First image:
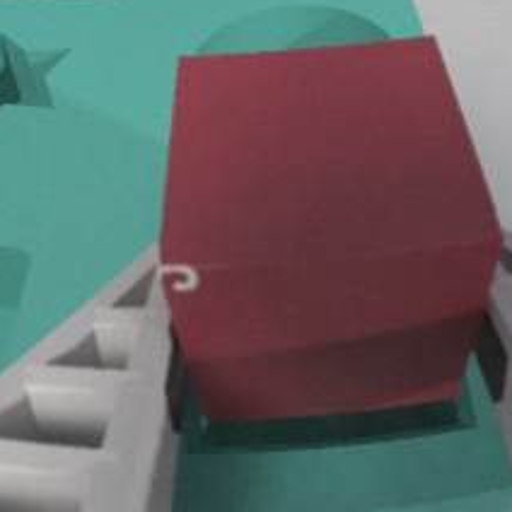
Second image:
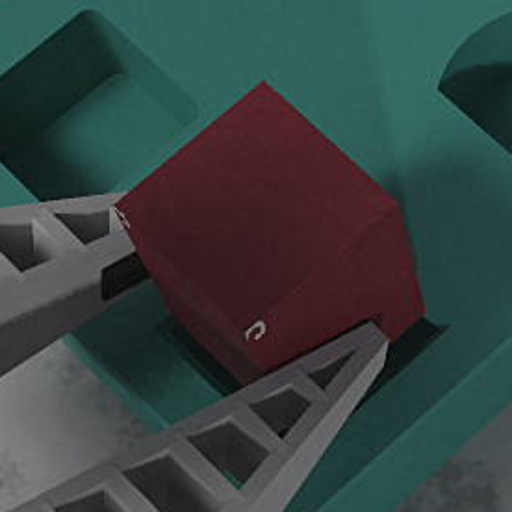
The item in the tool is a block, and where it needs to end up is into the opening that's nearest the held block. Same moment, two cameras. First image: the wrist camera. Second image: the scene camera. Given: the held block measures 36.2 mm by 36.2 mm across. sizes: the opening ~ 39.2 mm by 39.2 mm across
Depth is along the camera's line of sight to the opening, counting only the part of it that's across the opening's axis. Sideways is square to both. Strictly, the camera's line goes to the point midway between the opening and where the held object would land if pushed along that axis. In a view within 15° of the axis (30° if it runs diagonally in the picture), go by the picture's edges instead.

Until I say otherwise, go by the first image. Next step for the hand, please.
It's lined up and straight, so slide it straight in.
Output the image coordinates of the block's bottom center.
[322, 316]
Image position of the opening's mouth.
[322, 333]
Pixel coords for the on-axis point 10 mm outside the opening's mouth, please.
[321, 305]
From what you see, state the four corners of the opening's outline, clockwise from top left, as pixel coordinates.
[205, 250], [420, 232], [462, 418], [199, 442]
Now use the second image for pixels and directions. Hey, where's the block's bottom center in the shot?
[298, 313]
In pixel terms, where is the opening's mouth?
[302, 326]
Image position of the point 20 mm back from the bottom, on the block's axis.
[279, 266]
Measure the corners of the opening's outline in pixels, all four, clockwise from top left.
[166, 327], [309, 205], [438, 325], [294, 453]
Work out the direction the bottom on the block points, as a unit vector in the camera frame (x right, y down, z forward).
[0.04, 0.33, 0.94]
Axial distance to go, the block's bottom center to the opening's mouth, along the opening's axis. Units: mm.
5.7 mm
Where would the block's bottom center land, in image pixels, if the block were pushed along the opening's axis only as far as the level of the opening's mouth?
[303, 326]
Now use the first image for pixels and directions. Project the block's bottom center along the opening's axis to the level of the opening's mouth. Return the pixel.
[323, 332]
